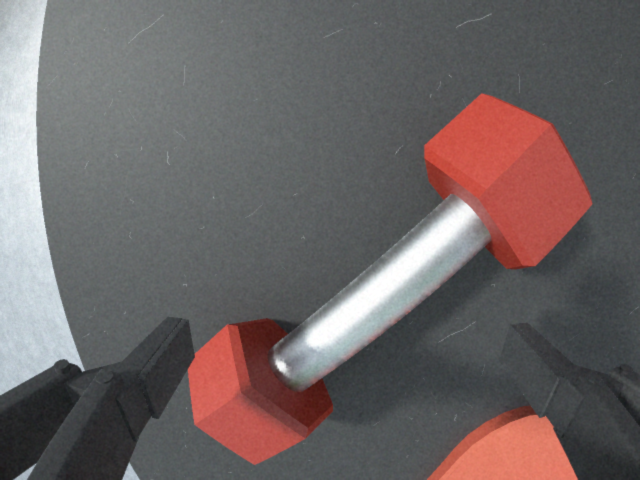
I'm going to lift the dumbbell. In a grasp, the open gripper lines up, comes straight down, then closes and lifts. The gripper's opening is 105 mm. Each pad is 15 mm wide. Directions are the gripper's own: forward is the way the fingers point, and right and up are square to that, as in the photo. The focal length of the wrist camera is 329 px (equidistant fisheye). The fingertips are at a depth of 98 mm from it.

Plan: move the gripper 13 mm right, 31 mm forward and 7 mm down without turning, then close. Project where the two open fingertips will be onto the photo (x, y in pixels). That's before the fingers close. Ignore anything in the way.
(252, 316) and (495, 317)

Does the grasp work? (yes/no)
no
